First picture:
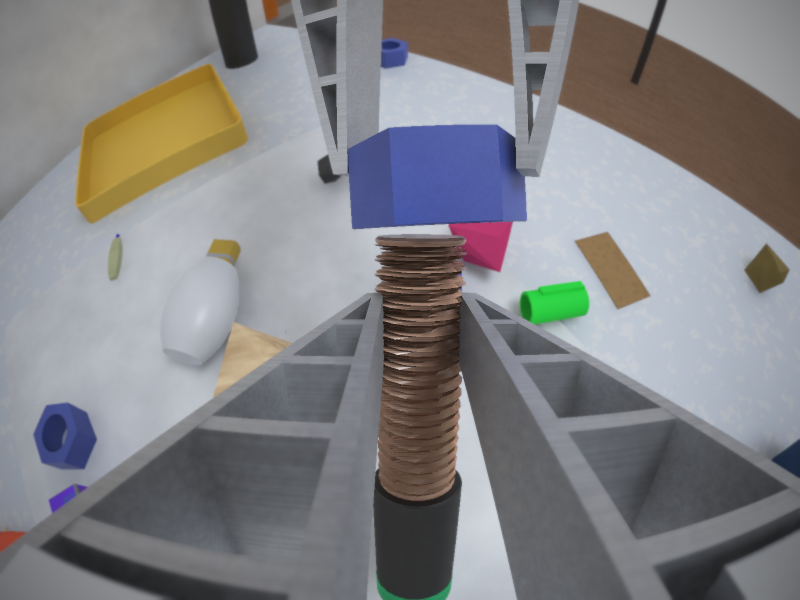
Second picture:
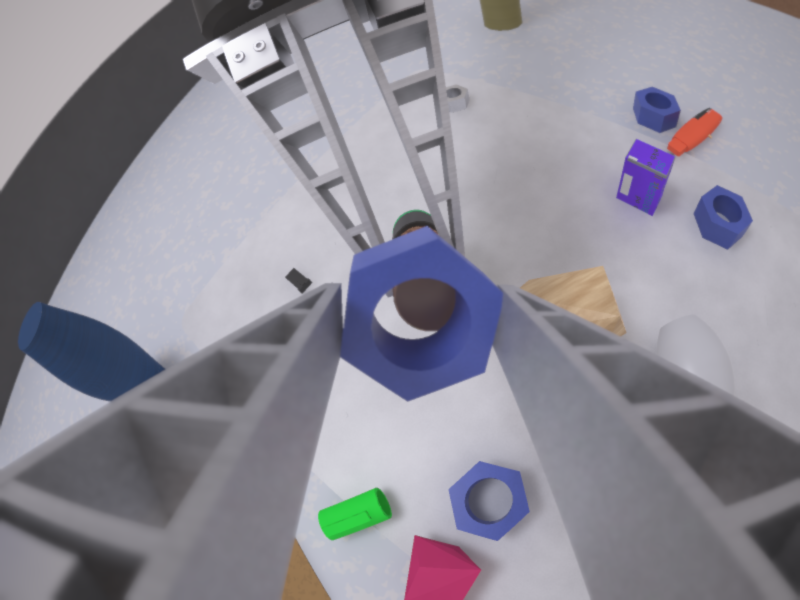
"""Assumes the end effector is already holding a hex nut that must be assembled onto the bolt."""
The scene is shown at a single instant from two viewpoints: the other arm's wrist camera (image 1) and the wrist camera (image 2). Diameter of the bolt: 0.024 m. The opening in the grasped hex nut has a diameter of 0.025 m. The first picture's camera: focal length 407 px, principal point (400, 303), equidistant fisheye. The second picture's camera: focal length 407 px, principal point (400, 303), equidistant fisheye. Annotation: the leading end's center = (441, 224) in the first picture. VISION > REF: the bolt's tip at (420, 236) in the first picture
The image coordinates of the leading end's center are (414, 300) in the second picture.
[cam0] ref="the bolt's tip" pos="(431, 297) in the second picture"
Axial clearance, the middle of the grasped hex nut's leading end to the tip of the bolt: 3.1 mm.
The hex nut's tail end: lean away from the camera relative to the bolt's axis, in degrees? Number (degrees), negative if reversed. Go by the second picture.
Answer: 1
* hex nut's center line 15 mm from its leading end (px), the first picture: (437, 164)
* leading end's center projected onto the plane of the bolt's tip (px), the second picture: (413, 296)
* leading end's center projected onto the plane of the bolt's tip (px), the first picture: (441, 236)
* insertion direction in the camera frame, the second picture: [0.00, -0.32, 0.95]
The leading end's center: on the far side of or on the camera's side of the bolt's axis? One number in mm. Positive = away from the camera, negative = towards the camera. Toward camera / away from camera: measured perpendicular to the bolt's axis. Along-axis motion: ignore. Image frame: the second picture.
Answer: -1.1
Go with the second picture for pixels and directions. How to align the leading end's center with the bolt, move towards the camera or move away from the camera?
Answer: away
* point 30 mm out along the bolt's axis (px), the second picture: (441, 336)
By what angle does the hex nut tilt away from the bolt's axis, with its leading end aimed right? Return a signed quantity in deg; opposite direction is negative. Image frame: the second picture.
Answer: -4
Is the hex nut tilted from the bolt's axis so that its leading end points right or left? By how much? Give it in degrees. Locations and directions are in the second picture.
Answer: left, 4°
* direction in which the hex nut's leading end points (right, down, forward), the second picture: [-0.07, -0.33, 0.94]
